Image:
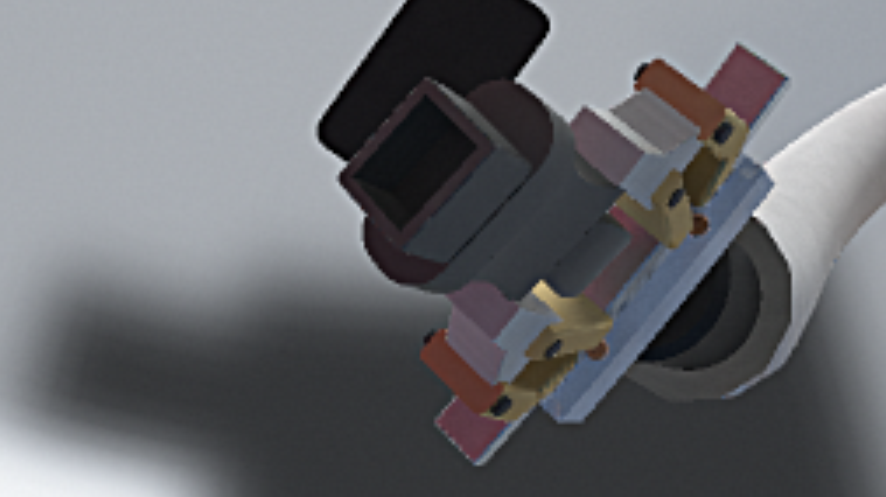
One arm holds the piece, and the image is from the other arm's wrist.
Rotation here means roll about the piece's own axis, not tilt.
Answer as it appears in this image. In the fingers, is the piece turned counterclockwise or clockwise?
Clockwise

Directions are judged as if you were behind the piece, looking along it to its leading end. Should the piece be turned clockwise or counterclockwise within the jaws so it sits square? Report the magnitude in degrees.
Clockwise, 5°

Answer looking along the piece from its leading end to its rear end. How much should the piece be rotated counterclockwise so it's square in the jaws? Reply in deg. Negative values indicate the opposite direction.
+5

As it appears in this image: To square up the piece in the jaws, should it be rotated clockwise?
No
